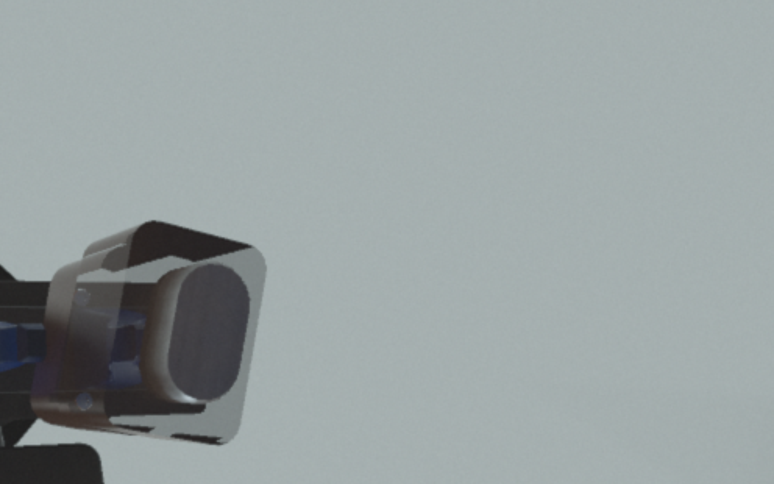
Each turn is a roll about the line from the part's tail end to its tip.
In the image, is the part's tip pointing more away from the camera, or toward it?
toward
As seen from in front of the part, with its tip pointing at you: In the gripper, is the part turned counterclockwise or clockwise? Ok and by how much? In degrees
12 deg clockwise
